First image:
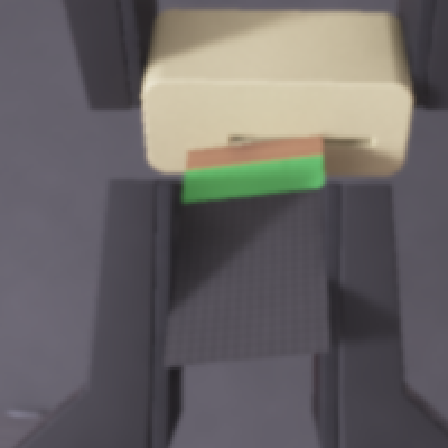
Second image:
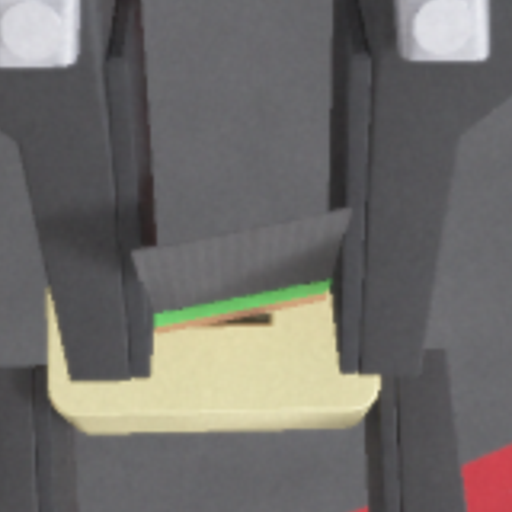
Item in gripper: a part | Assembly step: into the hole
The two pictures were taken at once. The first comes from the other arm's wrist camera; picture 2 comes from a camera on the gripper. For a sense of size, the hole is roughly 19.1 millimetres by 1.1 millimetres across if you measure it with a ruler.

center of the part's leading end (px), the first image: (254, 143)
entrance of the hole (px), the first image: (301, 141)
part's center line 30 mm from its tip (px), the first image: (247, 322)
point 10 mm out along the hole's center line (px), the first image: (303, 194)
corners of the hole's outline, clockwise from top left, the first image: (231, 137), (372, 139), (372, 145), (231, 143)
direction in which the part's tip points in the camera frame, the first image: [0.01, -0.68, 0.74]
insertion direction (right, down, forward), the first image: [0.00, -0.68, 0.73]
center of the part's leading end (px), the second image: (241, 315)
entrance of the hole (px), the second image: (181, 320)
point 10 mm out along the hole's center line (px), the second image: (176, 300)
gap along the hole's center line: 0.2 mm
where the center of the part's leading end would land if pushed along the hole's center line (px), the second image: (241, 316)
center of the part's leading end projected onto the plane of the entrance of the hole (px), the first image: (254, 142)
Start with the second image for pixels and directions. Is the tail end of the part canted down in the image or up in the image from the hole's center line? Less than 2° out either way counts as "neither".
neither
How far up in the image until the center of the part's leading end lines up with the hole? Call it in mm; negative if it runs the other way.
-0.4
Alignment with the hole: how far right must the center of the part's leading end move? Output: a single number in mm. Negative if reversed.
-6.4
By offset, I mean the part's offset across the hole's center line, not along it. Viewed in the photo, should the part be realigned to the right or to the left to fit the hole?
Left
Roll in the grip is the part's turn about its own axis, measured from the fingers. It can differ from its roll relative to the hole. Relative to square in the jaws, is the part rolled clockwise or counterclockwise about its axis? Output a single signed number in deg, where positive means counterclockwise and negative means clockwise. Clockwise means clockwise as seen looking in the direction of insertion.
11
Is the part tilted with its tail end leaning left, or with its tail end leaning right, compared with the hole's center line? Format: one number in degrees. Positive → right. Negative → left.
0
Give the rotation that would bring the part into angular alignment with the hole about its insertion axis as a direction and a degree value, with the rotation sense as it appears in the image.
clockwise 11 deg
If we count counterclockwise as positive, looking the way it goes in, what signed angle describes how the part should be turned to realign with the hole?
-11°
